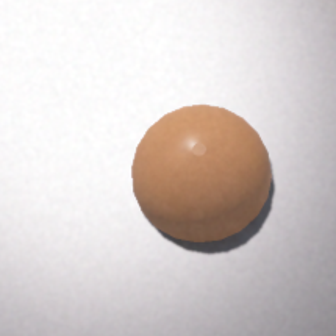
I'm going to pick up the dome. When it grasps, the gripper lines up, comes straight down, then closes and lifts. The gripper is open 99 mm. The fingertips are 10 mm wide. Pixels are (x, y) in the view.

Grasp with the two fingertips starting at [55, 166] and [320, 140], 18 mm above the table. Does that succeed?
No
